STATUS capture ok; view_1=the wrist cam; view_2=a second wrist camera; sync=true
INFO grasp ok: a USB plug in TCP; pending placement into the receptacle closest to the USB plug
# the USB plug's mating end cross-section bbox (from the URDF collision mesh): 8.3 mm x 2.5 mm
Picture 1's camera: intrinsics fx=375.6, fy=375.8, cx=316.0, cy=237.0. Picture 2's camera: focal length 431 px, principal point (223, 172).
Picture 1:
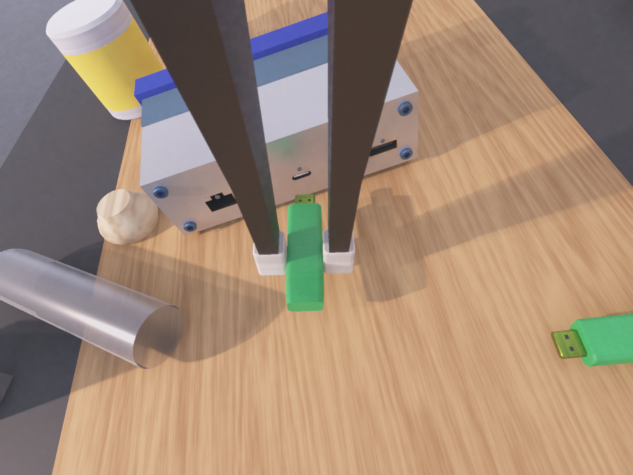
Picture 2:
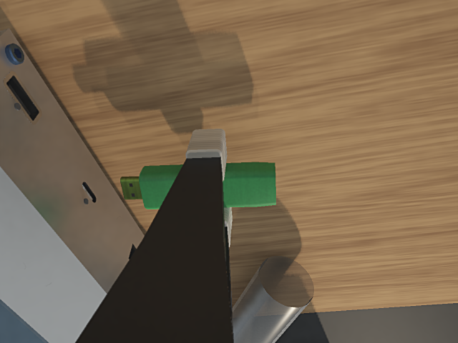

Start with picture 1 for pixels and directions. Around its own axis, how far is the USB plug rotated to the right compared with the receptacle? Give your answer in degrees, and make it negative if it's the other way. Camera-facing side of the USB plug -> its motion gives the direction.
11

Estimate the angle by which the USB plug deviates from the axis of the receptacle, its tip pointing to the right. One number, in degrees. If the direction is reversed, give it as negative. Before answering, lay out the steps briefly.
Tip at (304, 195)
30 mm back along its center line: (305, 259)
If it were straight, that would be at (323, 255)
The difference has a component of 18.4 px to the left
At about 2.75 px/mm, that's 18.4 / 2.75 = 6.7 mm
Its back end leans asin(6.7 / 30) = 13° that way, so its tip points to the right
Answer: 13

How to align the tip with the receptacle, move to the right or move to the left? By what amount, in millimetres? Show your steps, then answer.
Tip at (304, 195), receptacle at (301, 175)
Gap along the axis ≈ 11.6 mm
Pushed straight in, it lands at (298, 176)
Its miss has a component of 2.8 px to the left
Scale that way ≈ 2.35 px/mm
Offset = 2.8 / 2.35 = 1.2 mm
Answer: Right, 1.2 mm

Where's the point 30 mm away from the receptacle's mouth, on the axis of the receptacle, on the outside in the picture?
(318, 229)

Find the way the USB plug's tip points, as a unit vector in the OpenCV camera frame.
[-0.02, -0.83, 0.55]

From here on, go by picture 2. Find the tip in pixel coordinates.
(122, 188)

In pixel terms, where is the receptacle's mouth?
(89, 192)

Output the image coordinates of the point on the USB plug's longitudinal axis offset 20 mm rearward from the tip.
(184, 186)

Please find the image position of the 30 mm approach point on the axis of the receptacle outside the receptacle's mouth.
(174, 173)

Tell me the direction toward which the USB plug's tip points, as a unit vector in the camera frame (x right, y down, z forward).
[-0.99, 0.03, 0.10]

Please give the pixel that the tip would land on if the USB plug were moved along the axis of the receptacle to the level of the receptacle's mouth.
(91, 195)

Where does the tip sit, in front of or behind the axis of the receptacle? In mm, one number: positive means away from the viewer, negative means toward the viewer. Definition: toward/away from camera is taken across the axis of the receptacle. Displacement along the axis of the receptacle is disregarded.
0.7
